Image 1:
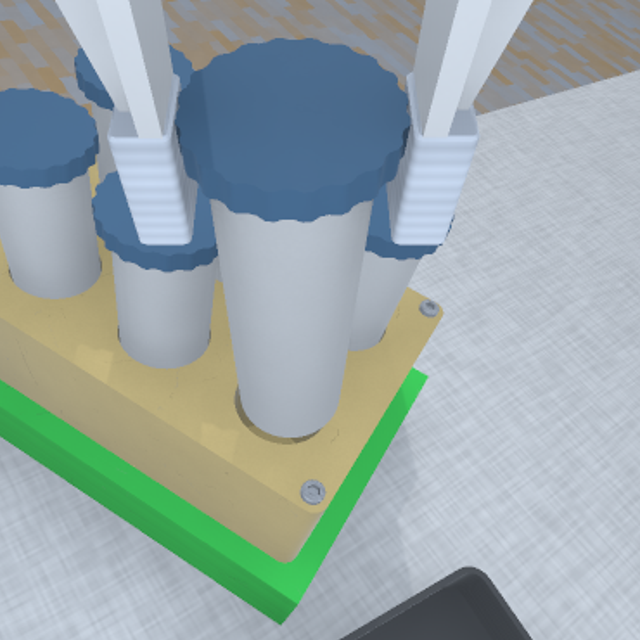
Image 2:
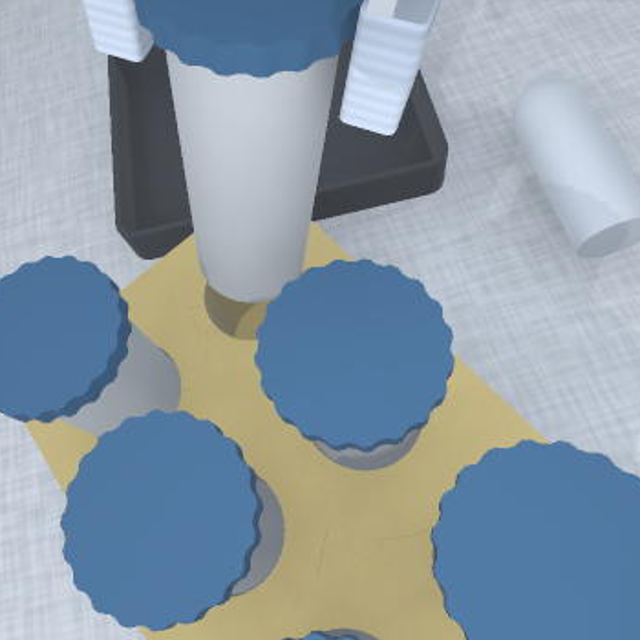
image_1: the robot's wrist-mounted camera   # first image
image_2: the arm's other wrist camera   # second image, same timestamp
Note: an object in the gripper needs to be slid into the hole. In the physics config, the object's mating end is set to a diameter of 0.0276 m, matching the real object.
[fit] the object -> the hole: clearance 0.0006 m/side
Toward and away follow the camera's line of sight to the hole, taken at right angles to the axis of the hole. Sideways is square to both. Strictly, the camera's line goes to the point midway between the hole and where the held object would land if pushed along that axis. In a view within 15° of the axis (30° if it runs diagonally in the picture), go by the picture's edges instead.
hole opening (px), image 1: [282, 402]
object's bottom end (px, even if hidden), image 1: [289, 394]
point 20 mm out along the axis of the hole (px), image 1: [294, 362]
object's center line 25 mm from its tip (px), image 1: [290, 343]
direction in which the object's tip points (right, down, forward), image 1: [0.02, 0.45, 0.89]
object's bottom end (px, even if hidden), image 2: [251, 256]
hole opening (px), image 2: [254, 291]
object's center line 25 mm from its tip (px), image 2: [251, 203]
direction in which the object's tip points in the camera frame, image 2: [0.02, 0.45, 0.89]
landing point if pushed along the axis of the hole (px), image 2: [259, 275]
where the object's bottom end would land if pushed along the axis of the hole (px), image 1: [282, 416]

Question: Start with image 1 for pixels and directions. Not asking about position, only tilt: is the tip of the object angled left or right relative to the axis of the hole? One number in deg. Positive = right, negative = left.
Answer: 9

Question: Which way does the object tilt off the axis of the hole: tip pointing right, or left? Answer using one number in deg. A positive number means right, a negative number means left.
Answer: 9

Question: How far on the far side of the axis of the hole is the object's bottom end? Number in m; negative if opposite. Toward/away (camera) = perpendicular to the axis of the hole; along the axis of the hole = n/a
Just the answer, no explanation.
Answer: -0.0048

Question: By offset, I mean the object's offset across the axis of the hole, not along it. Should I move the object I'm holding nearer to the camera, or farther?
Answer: I should move it farther.

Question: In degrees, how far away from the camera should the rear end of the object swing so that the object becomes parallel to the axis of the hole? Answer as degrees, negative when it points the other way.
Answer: 8

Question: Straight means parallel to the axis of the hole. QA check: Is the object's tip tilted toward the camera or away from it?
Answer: The tip is tilted 8° away from the camera.

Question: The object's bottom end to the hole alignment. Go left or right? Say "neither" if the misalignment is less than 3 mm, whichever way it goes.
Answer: neither

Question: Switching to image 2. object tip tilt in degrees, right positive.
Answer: -11

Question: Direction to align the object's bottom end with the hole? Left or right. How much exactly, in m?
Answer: 0.0033 m left
